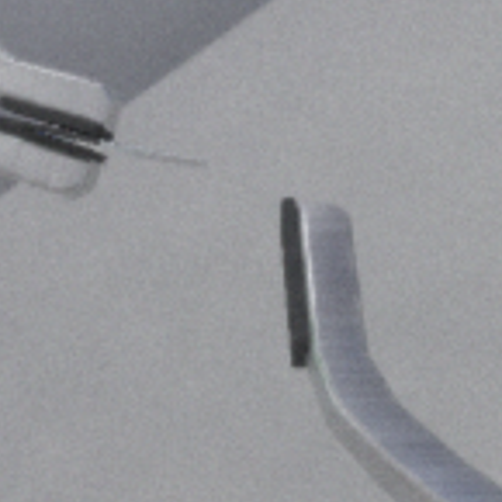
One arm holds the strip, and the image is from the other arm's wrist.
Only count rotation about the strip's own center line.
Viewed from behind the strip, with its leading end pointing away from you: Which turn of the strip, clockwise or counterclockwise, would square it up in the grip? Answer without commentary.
counterclockwise

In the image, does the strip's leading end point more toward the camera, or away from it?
toward
